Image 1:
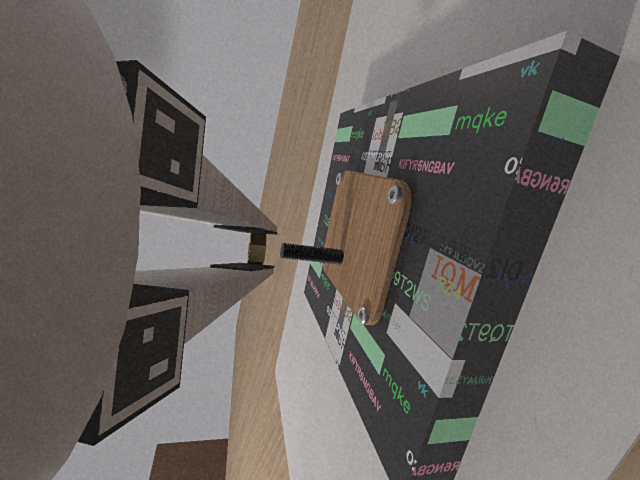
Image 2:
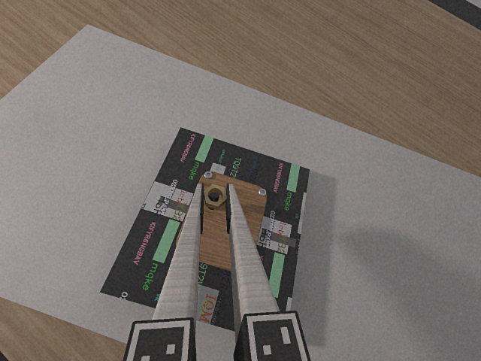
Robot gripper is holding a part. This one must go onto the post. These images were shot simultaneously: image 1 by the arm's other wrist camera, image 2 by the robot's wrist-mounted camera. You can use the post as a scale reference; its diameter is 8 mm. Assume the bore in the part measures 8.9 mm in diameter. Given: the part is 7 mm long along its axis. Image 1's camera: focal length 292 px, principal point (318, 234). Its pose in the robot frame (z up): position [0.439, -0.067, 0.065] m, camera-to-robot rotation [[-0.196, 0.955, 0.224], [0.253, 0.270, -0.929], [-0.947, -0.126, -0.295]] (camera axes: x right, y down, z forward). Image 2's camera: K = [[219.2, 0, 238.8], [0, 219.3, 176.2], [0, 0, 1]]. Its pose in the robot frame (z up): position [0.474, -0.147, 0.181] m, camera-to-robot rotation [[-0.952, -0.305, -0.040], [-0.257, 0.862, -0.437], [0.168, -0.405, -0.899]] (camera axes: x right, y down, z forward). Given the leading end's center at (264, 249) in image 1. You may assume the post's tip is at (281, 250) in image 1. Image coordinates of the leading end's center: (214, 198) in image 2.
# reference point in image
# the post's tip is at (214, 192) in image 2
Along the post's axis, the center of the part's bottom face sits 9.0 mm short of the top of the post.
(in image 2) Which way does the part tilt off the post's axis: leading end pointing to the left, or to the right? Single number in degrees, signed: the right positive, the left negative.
1
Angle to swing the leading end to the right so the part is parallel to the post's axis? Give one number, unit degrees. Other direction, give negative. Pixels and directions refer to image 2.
-1
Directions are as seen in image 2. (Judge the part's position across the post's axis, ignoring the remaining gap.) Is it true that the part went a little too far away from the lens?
No
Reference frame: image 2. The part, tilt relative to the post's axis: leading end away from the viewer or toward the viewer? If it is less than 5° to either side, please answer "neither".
neither
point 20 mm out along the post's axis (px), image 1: (238, 245)
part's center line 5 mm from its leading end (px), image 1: (253, 248)
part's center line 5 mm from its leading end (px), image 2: (215, 195)
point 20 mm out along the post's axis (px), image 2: (216, 181)
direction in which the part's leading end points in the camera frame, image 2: [-0.15, 0.43, 0.89]
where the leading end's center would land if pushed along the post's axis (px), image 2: (213, 203)
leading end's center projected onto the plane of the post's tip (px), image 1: (284, 251)
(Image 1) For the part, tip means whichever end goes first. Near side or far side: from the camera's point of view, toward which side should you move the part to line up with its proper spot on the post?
Far side
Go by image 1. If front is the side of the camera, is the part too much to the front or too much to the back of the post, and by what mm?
Too much to the front, 7.5 mm.
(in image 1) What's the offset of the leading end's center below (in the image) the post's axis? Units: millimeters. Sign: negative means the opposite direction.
0.5
